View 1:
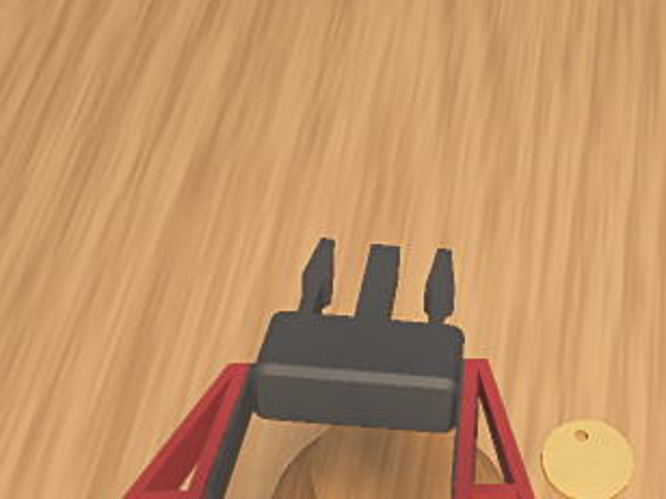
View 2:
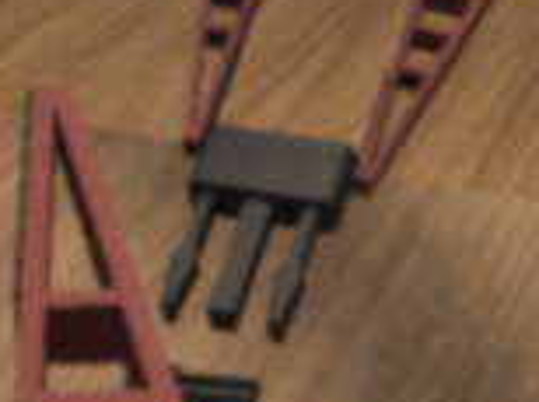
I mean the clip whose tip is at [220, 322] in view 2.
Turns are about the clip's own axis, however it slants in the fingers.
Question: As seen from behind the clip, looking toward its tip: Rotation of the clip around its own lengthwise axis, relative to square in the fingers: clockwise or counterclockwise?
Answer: clockwise
